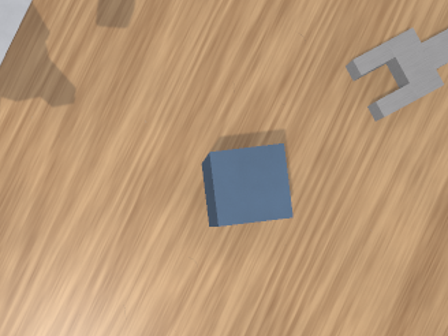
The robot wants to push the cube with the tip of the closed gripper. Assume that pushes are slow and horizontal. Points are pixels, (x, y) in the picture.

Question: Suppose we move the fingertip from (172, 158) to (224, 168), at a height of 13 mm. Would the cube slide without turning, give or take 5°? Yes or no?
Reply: No
